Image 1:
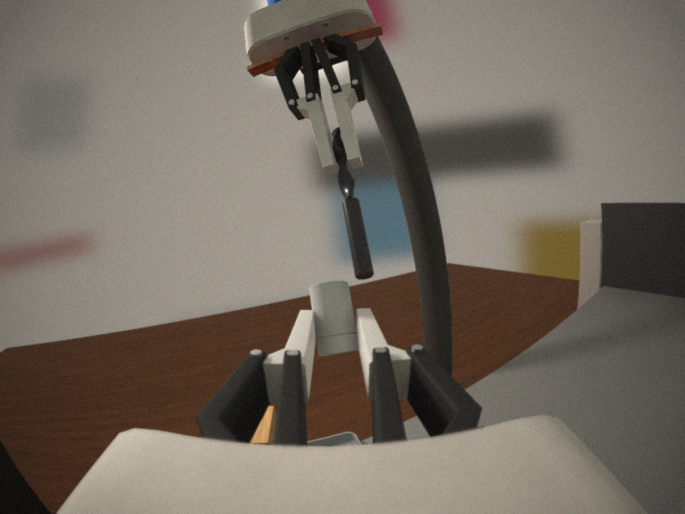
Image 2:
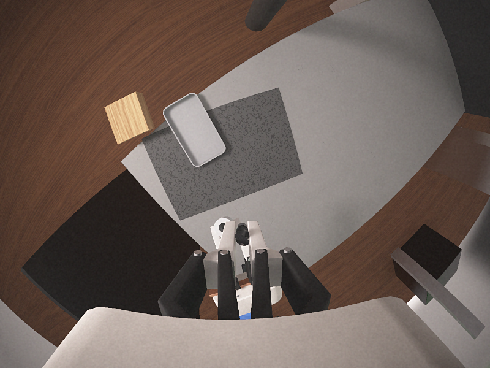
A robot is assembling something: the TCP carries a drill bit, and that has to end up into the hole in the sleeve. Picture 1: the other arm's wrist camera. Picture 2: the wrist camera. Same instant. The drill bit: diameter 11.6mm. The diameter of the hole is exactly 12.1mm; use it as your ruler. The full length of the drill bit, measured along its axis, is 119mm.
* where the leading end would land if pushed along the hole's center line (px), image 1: (365, 277)
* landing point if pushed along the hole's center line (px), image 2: (242, 227)
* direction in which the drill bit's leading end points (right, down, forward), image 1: [0.15, 0.92, -0.35]
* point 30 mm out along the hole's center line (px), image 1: (322, 240)
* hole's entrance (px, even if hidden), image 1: (328, 285)
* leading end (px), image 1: (364, 277)
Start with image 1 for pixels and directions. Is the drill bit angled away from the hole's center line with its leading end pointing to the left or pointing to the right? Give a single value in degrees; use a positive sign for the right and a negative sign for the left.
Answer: 0
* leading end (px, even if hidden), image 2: (242, 227)
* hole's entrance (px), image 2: (223, 227)
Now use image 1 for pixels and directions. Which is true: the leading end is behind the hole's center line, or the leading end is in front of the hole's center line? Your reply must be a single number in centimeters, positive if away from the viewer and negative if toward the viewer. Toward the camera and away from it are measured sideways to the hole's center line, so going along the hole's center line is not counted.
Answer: -0.5
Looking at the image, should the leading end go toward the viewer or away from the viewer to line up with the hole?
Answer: away
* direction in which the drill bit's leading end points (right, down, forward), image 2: [-0.01, 0.14, 0.99]
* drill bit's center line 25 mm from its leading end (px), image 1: (357, 239)
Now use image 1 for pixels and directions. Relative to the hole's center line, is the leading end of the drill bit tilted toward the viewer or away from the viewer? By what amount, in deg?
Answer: 2 deg toward
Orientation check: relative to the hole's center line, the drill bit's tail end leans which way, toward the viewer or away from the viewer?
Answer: away
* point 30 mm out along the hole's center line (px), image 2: (221, 230)
